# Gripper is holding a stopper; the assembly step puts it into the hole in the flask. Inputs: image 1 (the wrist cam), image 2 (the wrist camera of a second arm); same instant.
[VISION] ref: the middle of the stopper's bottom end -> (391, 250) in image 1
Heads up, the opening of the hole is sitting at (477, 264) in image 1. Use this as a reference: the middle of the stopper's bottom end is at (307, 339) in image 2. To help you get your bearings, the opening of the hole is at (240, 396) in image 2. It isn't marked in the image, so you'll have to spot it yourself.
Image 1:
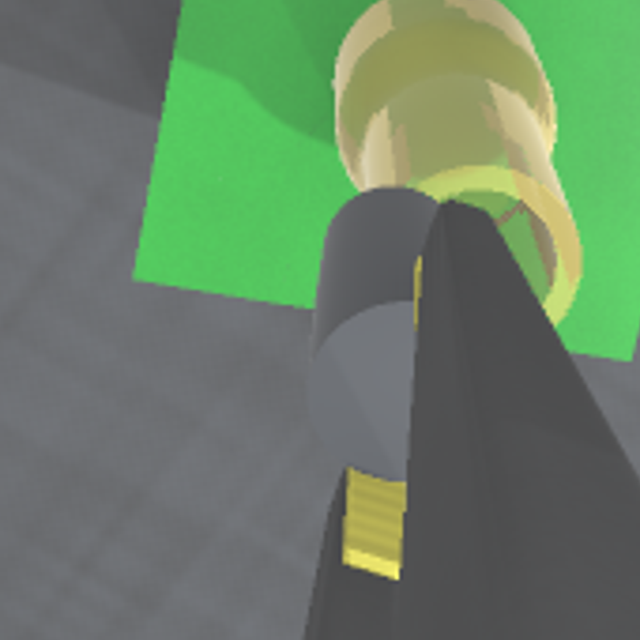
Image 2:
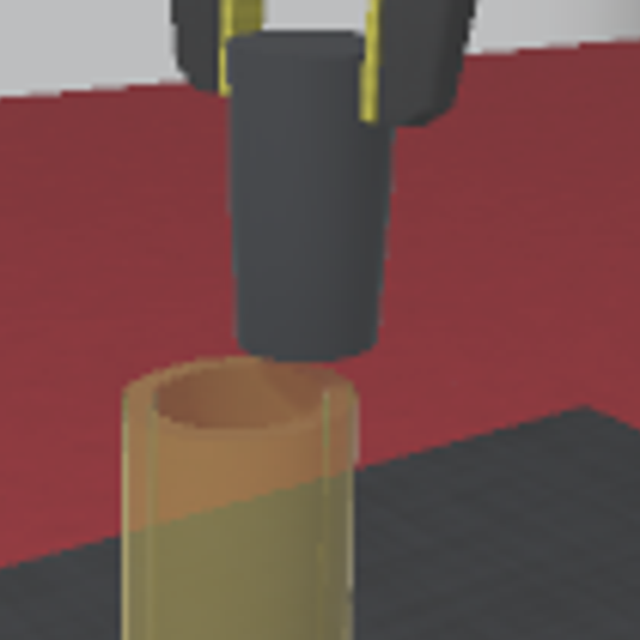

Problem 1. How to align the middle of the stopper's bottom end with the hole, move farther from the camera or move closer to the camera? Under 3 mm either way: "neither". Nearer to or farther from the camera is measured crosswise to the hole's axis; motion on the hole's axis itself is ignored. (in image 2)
Closer
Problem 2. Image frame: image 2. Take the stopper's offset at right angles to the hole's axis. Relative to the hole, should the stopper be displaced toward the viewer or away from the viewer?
Toward the viewer
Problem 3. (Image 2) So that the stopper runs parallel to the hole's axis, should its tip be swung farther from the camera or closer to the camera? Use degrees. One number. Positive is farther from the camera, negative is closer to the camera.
0
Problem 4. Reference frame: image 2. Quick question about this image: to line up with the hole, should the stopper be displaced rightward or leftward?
It should be displaced leftward.
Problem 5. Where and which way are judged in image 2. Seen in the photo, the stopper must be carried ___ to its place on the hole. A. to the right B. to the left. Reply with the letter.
B
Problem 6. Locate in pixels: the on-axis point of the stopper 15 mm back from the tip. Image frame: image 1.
(398, 318)
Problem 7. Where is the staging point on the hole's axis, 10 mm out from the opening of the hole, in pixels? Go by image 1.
(487, 308)
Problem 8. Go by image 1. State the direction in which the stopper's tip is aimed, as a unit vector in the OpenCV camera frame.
[-0.05, -0.23, 0.97]
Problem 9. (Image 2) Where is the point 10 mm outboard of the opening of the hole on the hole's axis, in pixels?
(241, 290)
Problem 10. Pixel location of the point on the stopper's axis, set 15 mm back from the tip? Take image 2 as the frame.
(311, 185)
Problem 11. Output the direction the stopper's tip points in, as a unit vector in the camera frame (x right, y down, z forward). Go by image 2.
[-0.04, 0.99, 0.15]
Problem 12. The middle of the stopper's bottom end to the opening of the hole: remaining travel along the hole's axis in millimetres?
3 mm
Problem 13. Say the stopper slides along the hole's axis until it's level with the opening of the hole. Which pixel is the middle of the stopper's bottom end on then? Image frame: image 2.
(307, 368)
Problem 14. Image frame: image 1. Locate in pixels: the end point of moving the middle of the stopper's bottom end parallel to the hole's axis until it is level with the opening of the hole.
(390, 238)
